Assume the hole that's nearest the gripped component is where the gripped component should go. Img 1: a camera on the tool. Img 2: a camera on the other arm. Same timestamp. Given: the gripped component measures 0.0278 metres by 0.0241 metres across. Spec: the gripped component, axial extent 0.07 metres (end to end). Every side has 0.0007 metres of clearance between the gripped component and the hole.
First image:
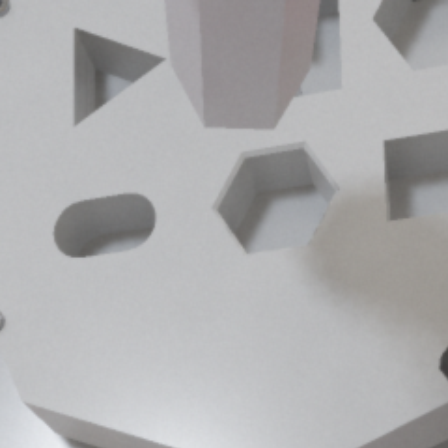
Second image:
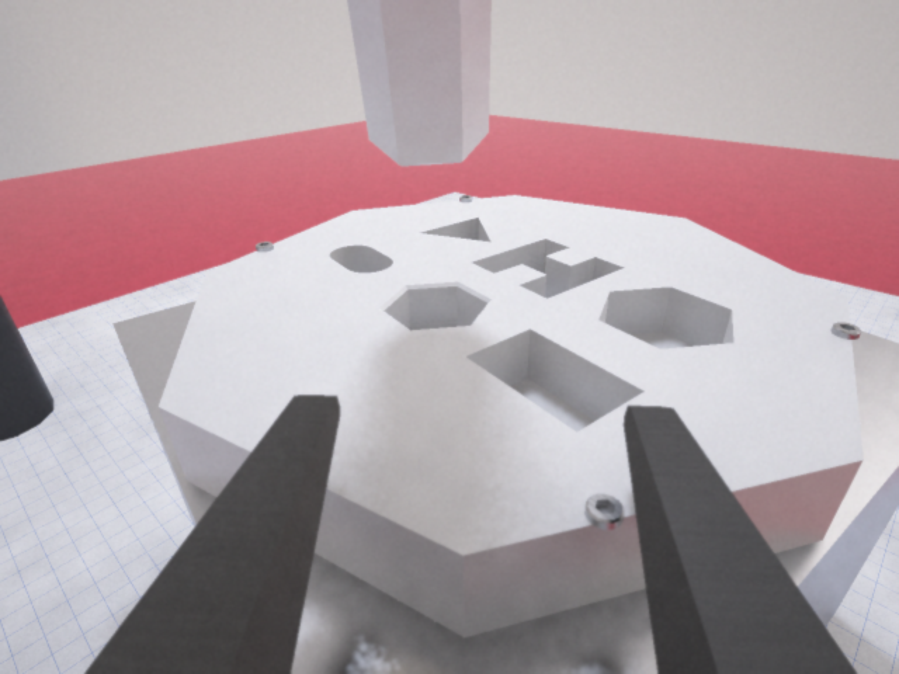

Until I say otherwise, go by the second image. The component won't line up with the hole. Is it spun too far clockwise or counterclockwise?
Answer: It's spun 4° too far clockwise.
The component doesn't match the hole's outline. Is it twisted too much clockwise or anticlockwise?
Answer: clockwise
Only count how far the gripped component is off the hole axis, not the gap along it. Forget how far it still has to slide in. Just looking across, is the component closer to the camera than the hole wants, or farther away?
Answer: closer
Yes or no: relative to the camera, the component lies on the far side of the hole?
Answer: No
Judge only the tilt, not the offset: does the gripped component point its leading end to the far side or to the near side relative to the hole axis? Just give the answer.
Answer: far side
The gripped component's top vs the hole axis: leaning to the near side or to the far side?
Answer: near side
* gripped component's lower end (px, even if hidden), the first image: (240,69)
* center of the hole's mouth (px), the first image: (274,198)
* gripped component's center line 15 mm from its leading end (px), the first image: (241,24)
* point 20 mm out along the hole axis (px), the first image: (257,144)
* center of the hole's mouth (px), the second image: (436,303)
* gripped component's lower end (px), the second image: (429,139)
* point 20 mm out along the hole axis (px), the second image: (433,235)
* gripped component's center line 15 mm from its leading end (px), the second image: (424,72)
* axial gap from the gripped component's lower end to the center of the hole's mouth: 43.9 mm
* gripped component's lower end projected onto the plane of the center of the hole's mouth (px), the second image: (436,307)
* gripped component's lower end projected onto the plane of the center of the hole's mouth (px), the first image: (281,201)
